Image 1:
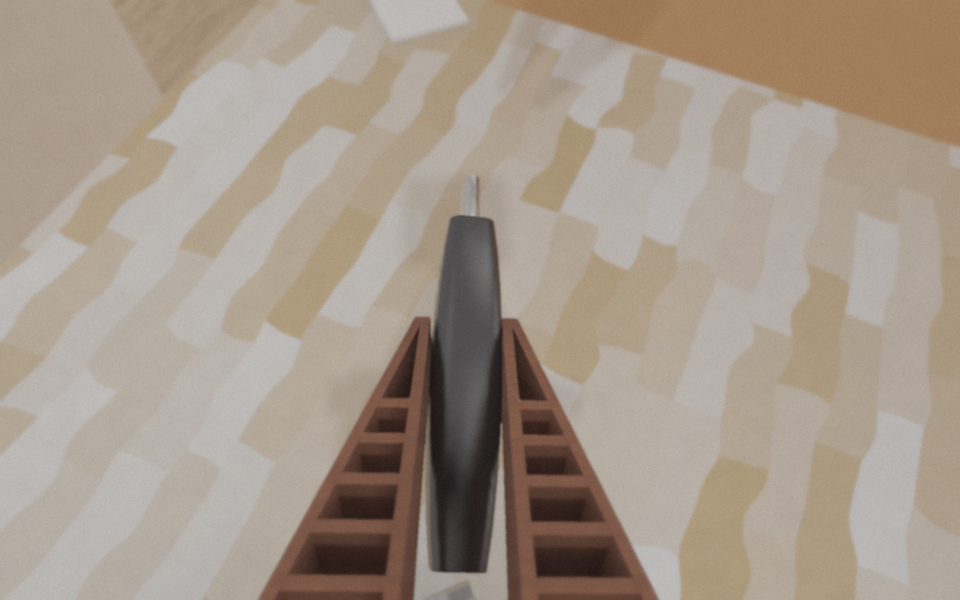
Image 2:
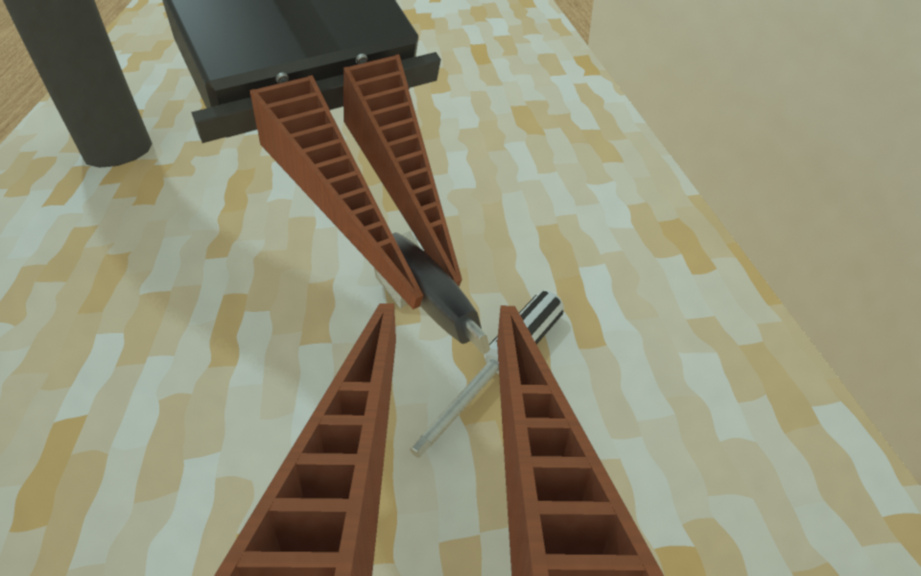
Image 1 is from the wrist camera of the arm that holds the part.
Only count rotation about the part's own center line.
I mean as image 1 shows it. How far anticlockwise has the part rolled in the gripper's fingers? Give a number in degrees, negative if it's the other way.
-7

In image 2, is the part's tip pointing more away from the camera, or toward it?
toward
